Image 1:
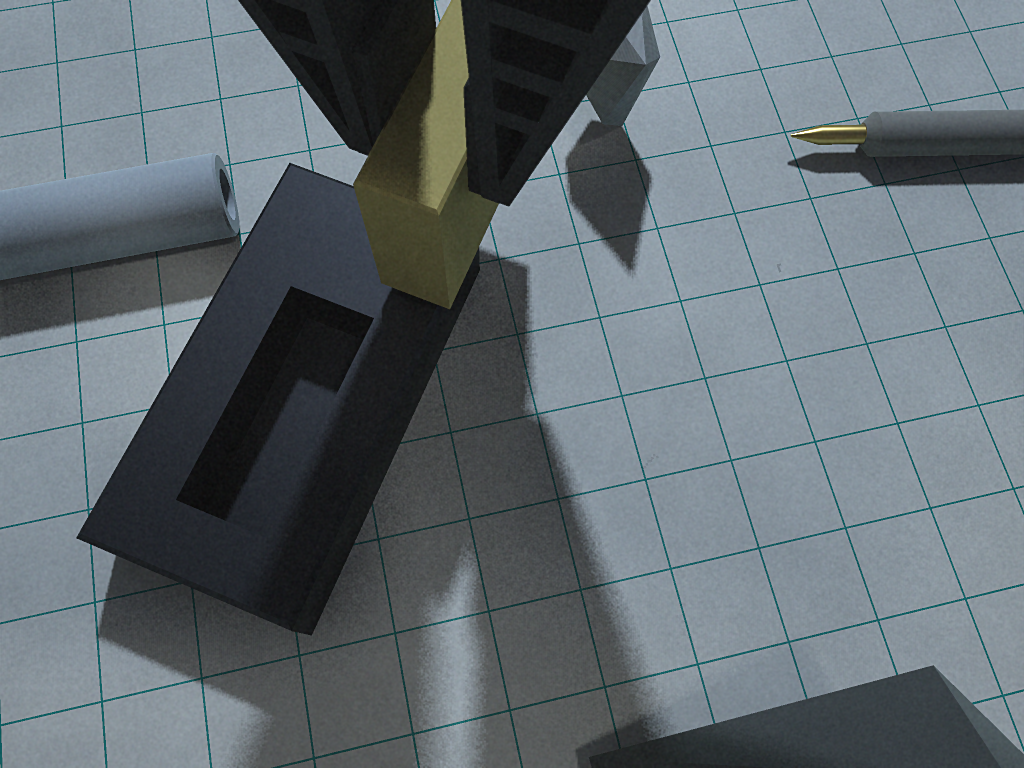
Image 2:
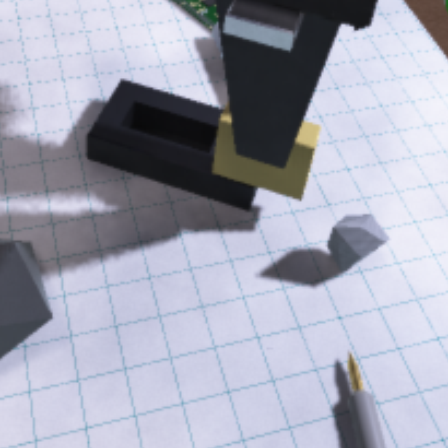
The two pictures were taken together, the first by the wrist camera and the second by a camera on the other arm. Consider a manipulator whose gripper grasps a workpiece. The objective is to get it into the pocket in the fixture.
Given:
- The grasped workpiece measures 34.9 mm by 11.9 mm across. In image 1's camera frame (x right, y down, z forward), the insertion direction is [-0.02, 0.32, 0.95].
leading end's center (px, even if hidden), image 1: (458, 208)
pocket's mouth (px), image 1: (278, 405)
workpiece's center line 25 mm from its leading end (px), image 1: (451, 114)
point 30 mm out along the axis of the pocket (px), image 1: (220, 331)
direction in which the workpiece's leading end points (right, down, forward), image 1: [-0.02, 0.32, 0.95]
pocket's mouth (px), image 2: (170, 126)
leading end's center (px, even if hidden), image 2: (260, 175)
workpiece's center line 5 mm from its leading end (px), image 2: (262, 167)
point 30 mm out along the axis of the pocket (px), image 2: (174, 72)
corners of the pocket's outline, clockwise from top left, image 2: (134, 101), (220, 127), (208, 153), (120, 125)
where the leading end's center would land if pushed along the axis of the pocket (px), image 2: (259, 180)
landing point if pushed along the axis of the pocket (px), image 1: (459, 216)

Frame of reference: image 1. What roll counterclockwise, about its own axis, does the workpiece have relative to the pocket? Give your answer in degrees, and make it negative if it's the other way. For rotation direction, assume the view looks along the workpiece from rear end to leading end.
0

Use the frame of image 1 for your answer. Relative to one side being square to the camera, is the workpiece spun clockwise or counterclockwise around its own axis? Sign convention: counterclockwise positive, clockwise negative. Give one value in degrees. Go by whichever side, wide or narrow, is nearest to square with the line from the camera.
-27

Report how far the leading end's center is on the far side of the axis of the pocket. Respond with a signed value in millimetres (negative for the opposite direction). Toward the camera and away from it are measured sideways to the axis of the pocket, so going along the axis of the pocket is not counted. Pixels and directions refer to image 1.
+22.6

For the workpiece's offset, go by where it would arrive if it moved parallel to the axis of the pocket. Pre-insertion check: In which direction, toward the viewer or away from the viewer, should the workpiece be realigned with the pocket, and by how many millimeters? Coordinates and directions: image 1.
Toward the viewer, 22.6 mm
